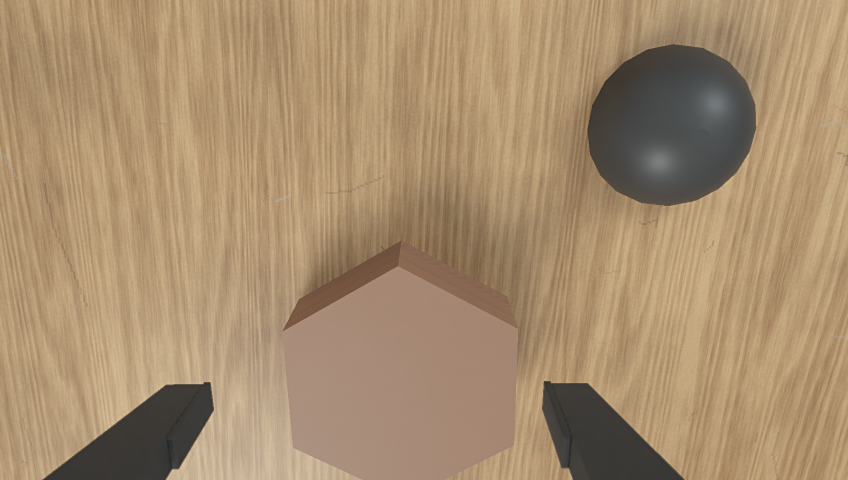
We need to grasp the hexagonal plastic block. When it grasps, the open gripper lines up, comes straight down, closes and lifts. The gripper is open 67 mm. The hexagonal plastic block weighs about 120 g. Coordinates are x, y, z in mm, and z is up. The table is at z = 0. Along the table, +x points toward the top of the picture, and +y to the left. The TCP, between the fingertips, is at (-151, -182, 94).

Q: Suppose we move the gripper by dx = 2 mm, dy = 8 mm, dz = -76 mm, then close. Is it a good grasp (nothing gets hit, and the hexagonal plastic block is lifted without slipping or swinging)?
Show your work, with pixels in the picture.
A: Open fingertips: (268, 263) and (475, 262)
Their height above the table: 18 mm
Way in: clear.
The fingers overlap it by 9 mm from their tips.
They meet a corner or a slope.
That's too steep for friction to hold.
Answer: No.

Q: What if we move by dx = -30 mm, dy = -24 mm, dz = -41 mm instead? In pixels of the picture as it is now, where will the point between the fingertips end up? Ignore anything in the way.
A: (475, 409)

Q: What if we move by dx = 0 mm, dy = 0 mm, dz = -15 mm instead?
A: (382, 358)
